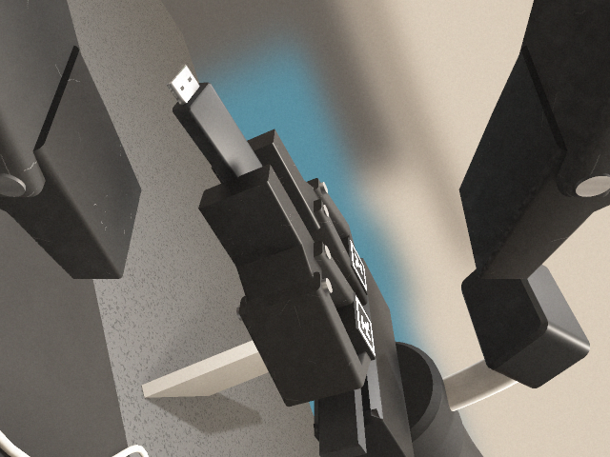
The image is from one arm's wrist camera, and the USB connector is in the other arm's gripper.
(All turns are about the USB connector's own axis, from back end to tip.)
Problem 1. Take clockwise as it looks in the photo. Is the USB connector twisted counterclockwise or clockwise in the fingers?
Clockwise

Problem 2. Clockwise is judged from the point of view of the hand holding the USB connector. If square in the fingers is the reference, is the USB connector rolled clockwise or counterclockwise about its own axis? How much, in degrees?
29.9 degrees counterclockwise
